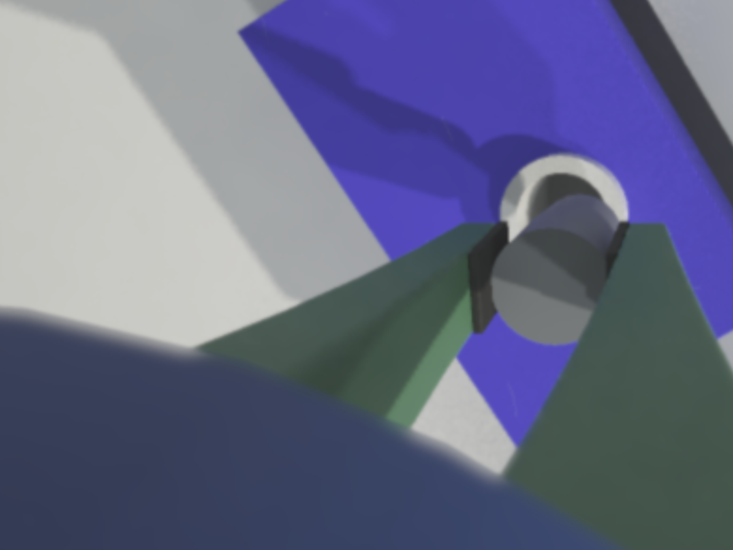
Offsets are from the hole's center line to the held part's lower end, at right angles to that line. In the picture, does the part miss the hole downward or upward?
It misses downward in the picture.
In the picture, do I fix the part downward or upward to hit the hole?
Fix it upward in the picture.
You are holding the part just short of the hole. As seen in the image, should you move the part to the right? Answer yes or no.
No
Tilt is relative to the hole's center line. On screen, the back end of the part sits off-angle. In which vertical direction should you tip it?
Up
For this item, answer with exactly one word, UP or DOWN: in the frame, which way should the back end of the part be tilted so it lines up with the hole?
UP
